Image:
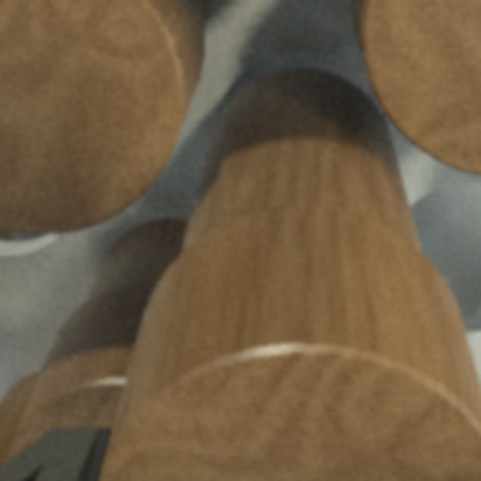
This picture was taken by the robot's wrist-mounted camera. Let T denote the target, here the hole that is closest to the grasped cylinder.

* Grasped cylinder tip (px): (301, 156)
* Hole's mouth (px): (301, 134)
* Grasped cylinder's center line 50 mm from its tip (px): (301, 272)
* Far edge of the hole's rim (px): (301, 214)
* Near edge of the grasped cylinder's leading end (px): (300, 68)
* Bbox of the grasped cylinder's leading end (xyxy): [209, 68, 392, 241]
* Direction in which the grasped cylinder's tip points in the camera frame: [-0.03, -0.54, 0.84]
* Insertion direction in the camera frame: [-0.03, -0.54, 0.84]
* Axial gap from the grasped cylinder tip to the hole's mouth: 14 mm
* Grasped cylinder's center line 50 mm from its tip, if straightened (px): (301, 272)
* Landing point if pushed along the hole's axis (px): (301, 134)
